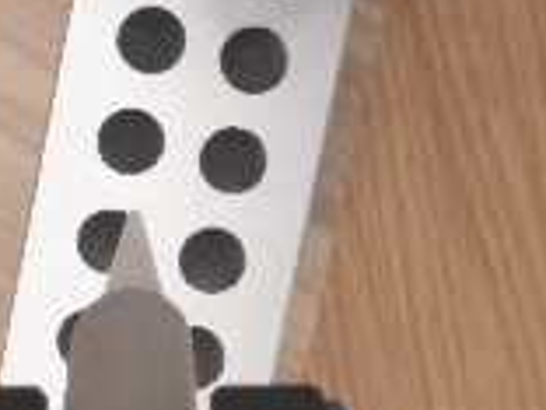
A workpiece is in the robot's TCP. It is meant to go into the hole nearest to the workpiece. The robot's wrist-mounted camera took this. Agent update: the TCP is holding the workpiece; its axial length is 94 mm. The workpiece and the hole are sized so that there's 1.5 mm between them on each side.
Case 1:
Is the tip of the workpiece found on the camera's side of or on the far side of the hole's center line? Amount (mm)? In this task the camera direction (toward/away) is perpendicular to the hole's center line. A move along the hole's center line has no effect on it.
Camera's side, 0.2 mm
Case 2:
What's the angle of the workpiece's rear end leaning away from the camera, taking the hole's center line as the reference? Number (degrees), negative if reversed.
0
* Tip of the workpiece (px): [135, 214]
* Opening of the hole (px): [130, 141]
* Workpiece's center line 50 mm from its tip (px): [131, 374]
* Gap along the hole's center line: 39.1 mm
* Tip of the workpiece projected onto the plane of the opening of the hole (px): [137, 140]
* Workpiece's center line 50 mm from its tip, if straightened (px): [131, 373]
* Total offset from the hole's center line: 1.3 mm
